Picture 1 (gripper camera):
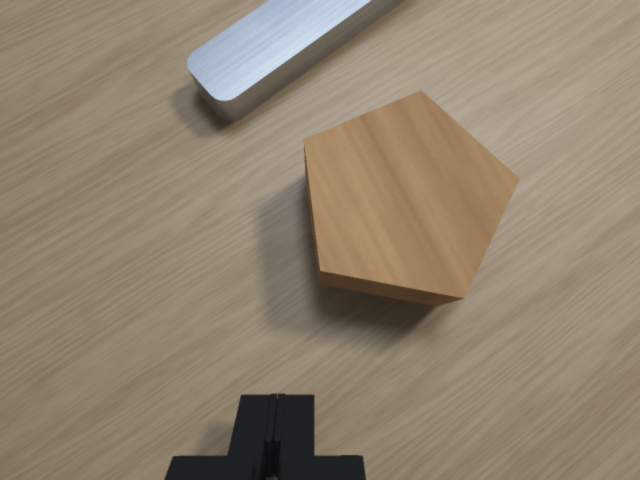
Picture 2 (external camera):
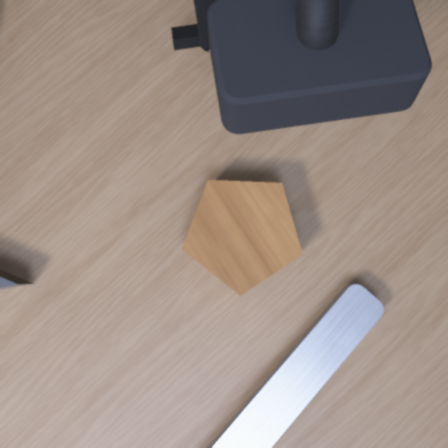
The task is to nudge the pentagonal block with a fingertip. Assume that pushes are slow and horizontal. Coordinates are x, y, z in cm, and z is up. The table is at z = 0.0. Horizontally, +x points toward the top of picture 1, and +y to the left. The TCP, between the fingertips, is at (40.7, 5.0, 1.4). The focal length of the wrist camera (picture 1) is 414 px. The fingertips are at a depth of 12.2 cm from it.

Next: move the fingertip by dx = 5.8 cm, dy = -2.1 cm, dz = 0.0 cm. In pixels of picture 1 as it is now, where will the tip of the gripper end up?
(346, 220)

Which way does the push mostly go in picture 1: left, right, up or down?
up

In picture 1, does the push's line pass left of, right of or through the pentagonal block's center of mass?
Left of it

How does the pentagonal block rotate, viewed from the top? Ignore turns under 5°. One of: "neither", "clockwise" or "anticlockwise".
clockwise

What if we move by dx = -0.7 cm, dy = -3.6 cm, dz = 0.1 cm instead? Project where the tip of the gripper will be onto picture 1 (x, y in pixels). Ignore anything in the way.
(401, 438)

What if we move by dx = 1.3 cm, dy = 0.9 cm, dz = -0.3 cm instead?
(250, 364)
